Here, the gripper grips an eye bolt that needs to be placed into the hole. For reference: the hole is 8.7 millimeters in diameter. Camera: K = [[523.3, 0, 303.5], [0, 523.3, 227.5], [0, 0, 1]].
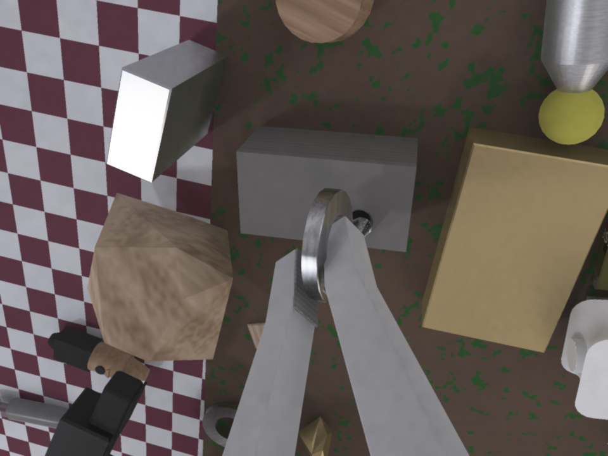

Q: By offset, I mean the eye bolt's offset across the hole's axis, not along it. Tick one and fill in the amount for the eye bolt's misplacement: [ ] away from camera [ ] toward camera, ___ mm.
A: Away from camera, 1.3 mm
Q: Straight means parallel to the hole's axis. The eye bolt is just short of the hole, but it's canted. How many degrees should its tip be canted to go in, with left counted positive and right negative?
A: +13°
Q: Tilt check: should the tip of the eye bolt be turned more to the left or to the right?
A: left
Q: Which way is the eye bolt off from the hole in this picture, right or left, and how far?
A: Right, 1.4 mm
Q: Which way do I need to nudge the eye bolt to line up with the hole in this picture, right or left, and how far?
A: Left, 1.4 mm
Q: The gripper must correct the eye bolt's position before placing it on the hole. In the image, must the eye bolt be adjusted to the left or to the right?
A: To the left
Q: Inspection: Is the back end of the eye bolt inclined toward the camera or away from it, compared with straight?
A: The back end is inclined 17° toward the camera.
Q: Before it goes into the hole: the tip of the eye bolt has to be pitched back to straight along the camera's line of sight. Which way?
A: Toward the lens
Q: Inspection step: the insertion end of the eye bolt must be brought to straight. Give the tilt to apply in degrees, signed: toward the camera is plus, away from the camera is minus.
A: 17°
